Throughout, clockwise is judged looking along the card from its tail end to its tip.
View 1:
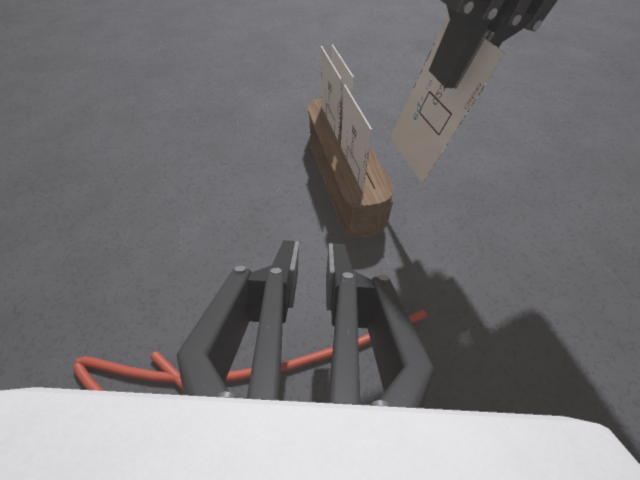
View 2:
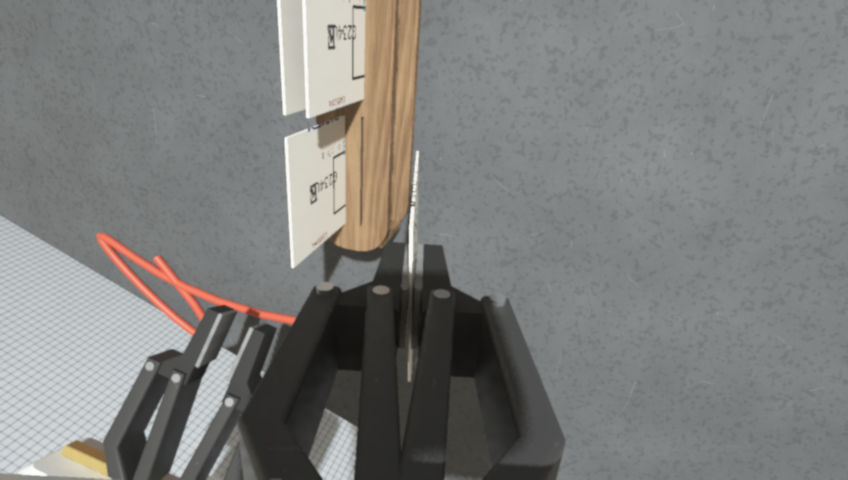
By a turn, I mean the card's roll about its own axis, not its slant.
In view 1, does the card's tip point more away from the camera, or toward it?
away

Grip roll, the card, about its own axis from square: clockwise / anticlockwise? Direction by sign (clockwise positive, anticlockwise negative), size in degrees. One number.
-3

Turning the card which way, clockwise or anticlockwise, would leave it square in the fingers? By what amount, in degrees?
clockwise, 3°
